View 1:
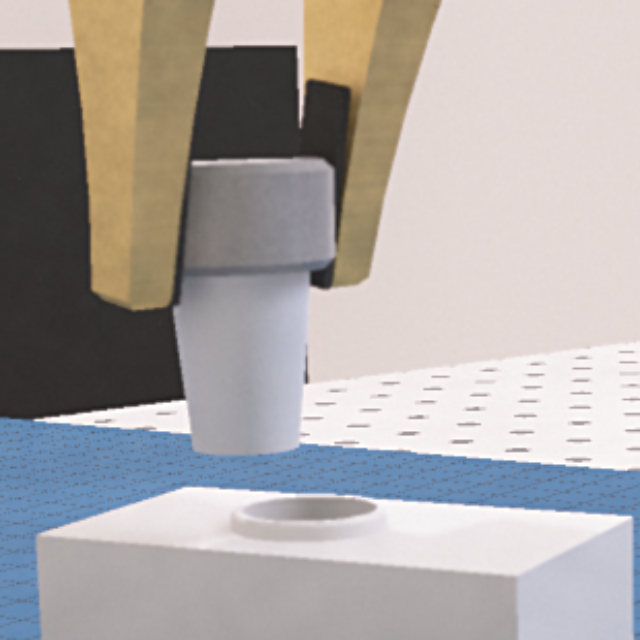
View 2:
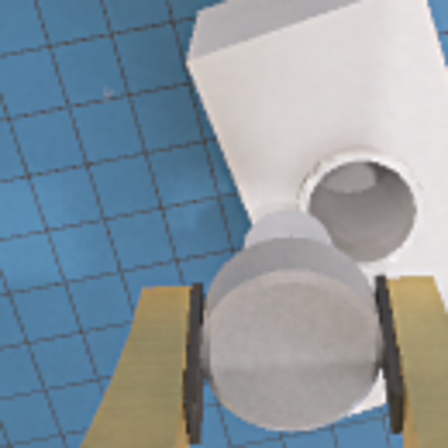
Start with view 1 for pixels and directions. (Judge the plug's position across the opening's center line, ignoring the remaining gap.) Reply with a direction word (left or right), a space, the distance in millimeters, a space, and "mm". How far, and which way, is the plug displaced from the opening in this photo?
left 6.4 mm
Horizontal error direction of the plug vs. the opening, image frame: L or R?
L
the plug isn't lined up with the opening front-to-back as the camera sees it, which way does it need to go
back, away from the camera
